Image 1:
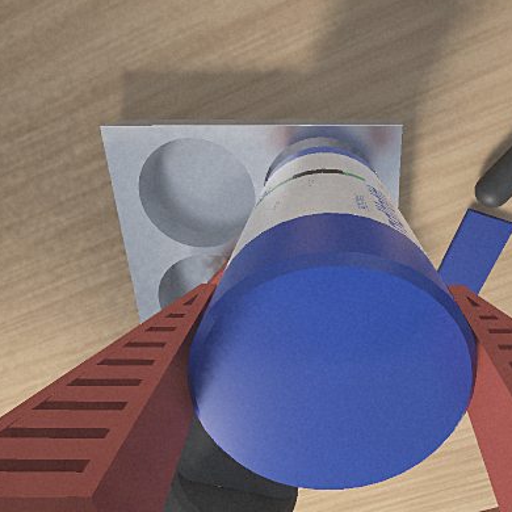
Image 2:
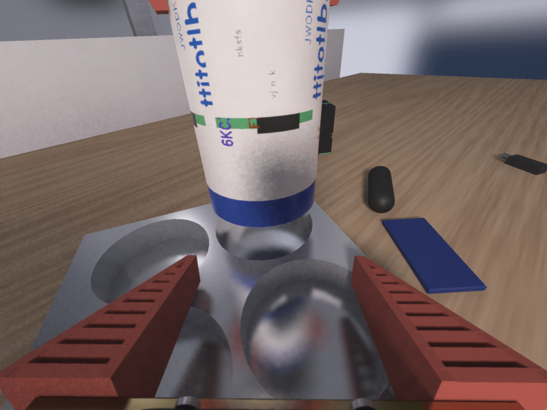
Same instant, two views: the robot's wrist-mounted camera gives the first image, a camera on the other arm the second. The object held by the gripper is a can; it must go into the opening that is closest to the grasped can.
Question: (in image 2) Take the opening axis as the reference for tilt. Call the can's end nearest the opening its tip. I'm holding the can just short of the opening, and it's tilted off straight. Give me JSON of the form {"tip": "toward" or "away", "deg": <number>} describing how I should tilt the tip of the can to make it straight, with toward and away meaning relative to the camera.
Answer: {"tip": "away", "deg": 3}

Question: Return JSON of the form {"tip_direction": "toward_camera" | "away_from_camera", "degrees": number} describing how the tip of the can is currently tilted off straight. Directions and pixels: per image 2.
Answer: {"tip_direction": "toward_camera", "degrees": 3}

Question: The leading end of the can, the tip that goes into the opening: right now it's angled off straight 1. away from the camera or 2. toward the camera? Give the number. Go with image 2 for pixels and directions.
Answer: 2

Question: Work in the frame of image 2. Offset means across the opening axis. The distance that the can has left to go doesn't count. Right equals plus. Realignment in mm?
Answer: -1.2 mm

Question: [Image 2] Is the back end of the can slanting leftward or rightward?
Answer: It slants rightward.
